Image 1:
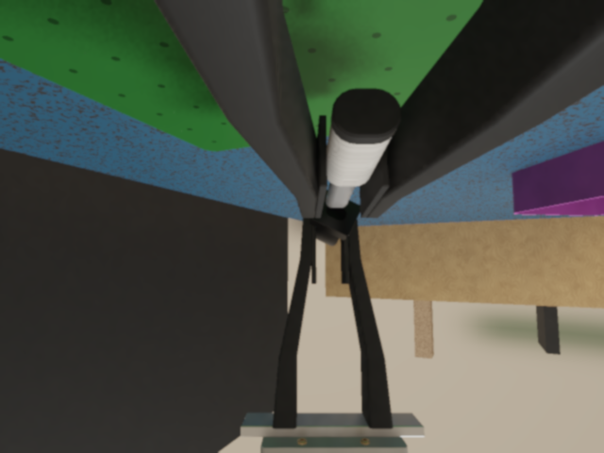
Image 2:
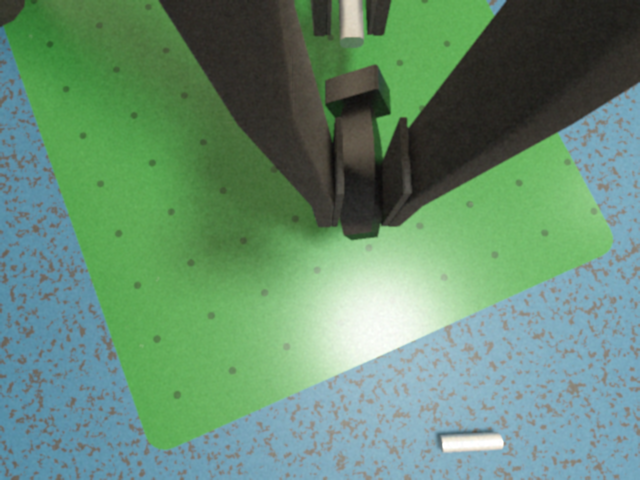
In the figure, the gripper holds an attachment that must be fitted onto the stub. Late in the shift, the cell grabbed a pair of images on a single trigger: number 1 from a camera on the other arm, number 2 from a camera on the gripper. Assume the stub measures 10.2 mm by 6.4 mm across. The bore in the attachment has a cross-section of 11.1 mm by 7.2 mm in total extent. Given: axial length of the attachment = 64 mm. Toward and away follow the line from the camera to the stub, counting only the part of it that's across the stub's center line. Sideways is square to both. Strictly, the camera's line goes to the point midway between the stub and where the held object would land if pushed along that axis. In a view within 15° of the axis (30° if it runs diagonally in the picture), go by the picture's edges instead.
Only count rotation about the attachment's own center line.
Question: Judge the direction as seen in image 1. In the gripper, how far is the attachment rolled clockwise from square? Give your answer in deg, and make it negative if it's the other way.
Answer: 26
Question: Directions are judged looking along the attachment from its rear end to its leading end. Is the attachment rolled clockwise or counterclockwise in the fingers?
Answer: Counterclockwise
